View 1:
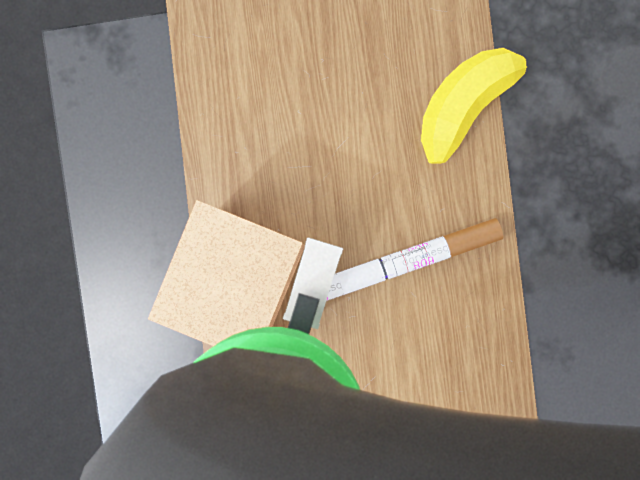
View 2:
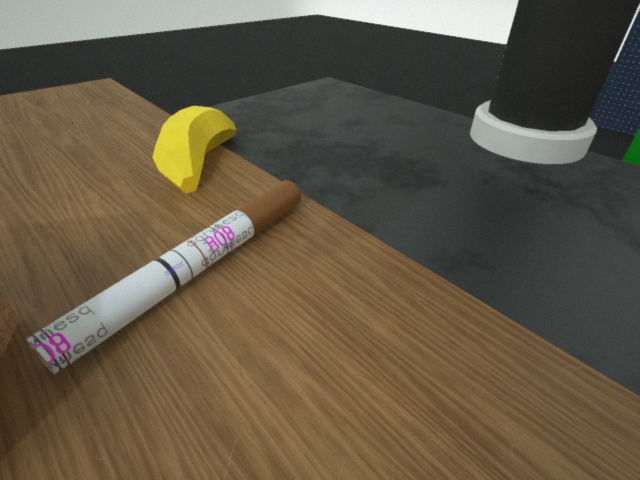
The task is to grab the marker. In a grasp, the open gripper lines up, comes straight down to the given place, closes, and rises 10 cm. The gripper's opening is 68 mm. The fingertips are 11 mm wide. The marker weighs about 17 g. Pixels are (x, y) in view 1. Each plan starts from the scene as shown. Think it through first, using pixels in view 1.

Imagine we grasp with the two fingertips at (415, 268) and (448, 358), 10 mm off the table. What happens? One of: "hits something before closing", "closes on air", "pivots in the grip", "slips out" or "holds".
Way in: a finger hits the marker at (421, 259).
Answer: hits something before closing

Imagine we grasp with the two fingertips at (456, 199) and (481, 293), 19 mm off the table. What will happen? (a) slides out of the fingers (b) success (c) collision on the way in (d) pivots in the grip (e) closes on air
Way in: clear.
Between the pads: nothing. They close 3 mm short of it.
Answer: e
